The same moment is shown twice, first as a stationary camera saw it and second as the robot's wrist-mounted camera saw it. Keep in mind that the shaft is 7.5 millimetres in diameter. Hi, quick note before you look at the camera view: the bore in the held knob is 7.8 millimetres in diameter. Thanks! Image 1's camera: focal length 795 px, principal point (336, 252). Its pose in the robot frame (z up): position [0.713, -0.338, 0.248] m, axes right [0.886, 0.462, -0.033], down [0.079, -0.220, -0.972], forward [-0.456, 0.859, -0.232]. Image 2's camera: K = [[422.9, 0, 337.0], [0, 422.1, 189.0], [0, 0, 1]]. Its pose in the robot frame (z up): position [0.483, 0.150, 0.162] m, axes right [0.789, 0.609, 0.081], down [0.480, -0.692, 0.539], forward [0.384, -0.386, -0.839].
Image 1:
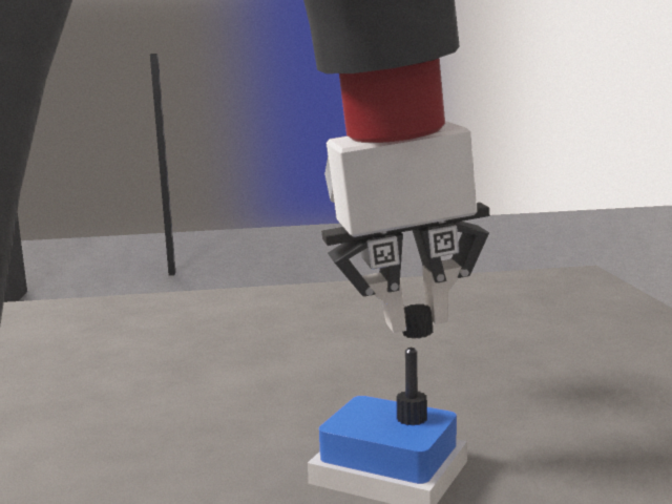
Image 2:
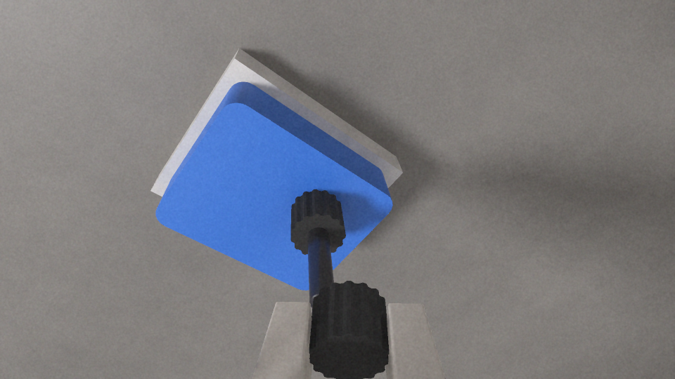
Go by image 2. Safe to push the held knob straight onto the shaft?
No. Swing the held knob's rear end 6.4 degrees right and 2.4 degrees toward the camera, pivoting on its leading end. Shift the held knob 6.9 mm left and 6.9 mm away from the camera. Then slide it straight on.
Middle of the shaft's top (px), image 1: (411, 348)
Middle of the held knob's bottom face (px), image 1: (418, 332)
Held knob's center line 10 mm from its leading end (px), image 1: (416, 317)
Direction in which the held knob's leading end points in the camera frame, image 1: [0.13, 0.95, 0.29]
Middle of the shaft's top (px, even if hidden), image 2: (323, 305)
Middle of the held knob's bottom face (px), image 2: (349, 305)
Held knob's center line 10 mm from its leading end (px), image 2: (349, 339)
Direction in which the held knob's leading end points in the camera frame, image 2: [0.03, -0.58, 0.81]
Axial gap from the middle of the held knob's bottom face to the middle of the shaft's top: 7.1 mm
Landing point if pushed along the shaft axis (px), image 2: (346, 285)
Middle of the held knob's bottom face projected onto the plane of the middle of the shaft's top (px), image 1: (418, 343)
